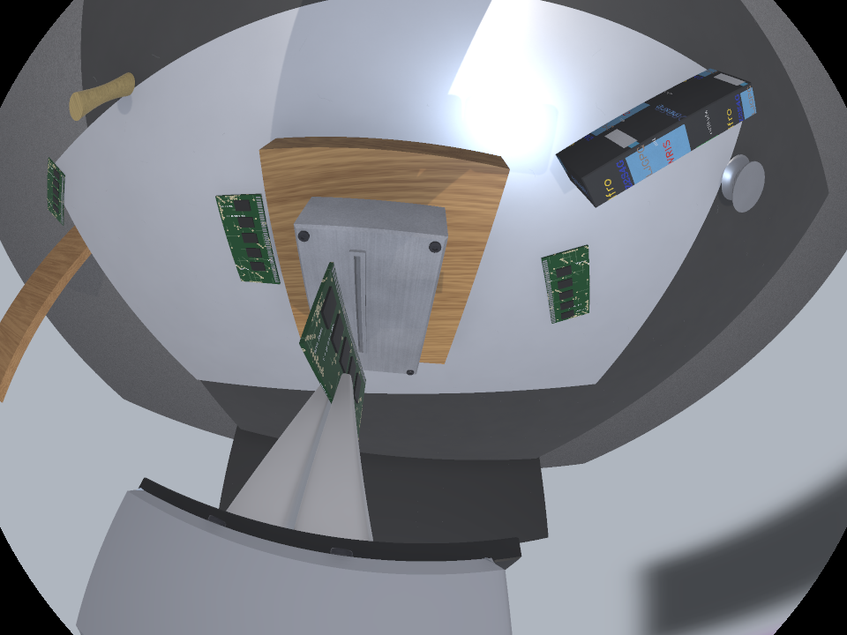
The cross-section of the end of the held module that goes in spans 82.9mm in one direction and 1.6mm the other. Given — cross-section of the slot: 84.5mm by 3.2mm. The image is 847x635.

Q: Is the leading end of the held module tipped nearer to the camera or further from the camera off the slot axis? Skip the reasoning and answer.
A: further
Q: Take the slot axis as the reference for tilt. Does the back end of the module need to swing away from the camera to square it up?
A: Yes
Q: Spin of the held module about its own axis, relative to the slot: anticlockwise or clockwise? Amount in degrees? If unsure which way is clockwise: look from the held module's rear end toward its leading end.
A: 8° anticlockwise
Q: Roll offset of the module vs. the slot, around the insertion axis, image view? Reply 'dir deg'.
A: ccw 8
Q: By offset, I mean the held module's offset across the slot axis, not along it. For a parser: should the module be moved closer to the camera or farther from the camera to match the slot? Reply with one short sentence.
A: It should be moved farther from the camera.
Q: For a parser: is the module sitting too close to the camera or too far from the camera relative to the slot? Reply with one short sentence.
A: It is too close to the camera.
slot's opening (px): [358, 312]
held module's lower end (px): [350, 333]
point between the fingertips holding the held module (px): [341, 378]
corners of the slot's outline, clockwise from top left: [353, 256], [360, 257], [363, 352], [358, 351]
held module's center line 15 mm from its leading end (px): [345, 359]
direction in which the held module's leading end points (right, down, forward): [0.01, -0.73, 0.69]
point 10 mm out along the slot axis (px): [356, 326]
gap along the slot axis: 31.4 mm
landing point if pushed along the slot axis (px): [360, 287]
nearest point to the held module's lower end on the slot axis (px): [350, 357]
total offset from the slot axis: 21.2 mm
